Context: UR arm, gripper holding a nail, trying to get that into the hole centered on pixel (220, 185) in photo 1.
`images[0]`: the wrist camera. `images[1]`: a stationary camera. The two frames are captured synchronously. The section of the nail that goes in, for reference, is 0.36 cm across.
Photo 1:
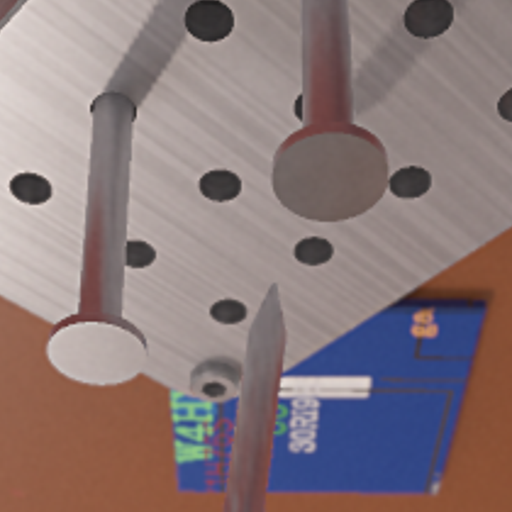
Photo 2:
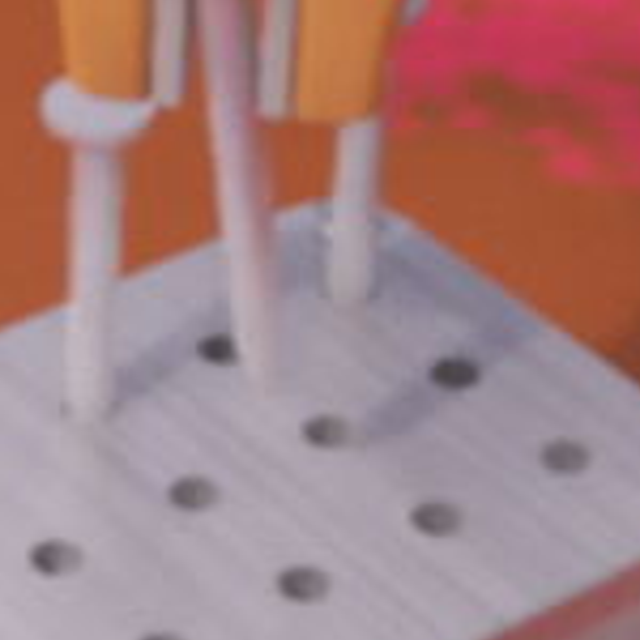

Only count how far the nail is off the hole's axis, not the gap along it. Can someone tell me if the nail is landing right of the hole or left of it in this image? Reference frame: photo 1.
It's landing right of it.
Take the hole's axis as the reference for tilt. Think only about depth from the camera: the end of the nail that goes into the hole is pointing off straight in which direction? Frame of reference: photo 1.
Toward the camera
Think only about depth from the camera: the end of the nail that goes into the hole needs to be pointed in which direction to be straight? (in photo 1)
Away from the camera
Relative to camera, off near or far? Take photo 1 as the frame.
Far
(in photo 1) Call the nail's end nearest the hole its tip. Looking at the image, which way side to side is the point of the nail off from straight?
Right
